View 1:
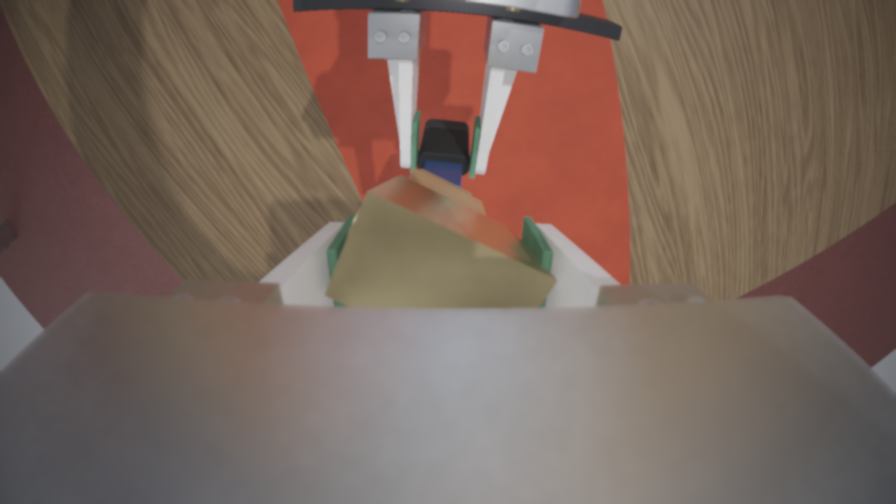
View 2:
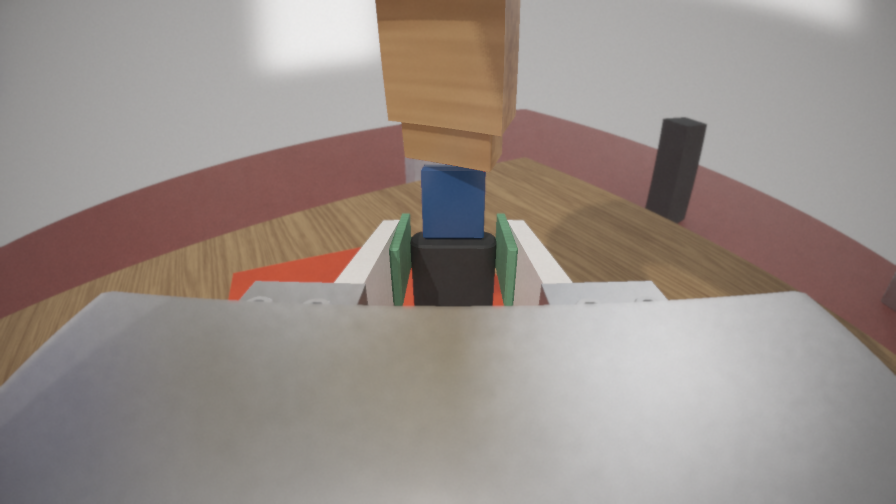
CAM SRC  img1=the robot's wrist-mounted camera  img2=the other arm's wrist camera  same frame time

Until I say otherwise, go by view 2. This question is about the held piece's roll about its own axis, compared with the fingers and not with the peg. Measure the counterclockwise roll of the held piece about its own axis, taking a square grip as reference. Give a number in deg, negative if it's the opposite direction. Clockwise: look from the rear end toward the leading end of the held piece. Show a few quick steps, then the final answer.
Across its leading end, its midline runs from (413,149) to (496,163)
Square in the fingers, that would run from (408,158) to (498,153)
So it's rolled about 26° clockwise
=> -26
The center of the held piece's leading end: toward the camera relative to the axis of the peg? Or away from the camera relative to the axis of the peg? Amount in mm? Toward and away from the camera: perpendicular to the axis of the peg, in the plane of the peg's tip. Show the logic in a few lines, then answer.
View 2: leading end at (453,155), peg at (453,165)
View 1: leading end at (440,191), peg at (440,189)
Let g be the gap along the axis, d the offset away from view 2's camera, and s the offset to the right in view 2
s ≈ 0.0 mm
In view 2 it looks 2.5 mm out along the axis: 0.98 g + 0.22 d = 2.5
In view 1 it looks 1.0 mm out along the axis: 0.54 g + 0.84 d + 0.01 s = 1.0
Solving: g = 2.7 mm, d = -0.5 mm
=> toward, 0.5 mm
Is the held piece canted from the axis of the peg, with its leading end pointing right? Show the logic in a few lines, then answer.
Leading end at (453,155)
30 mm back along its center line: (449,33)
If it were straight, that would be at (453,32)
The difference has a component of 3.8 px left
At about 4.57 px/mm, that's 3.8 / 4.57 = 0.8 mm
Its rear end leans asin(0.8 / 30) = 2° that way, so its leading end points right
=> yes
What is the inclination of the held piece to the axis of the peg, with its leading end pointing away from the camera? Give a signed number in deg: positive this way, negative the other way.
18
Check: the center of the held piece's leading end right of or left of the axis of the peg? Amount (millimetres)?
0.0 mm
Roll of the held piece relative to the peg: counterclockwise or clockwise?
clockwise
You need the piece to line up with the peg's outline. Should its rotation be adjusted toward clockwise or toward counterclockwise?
It should be adjusted toward counterclockwise.
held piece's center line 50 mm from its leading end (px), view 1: (440,243)
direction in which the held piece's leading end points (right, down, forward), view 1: [-0.03, -0.41, 0.91]
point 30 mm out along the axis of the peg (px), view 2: (453,43)
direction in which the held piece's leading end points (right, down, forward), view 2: [0.03, 0.73, 0.69]
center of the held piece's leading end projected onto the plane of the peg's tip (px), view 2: (453,165)
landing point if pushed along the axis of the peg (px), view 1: (440,188)
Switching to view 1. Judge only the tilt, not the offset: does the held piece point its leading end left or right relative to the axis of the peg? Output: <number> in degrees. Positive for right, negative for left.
-1
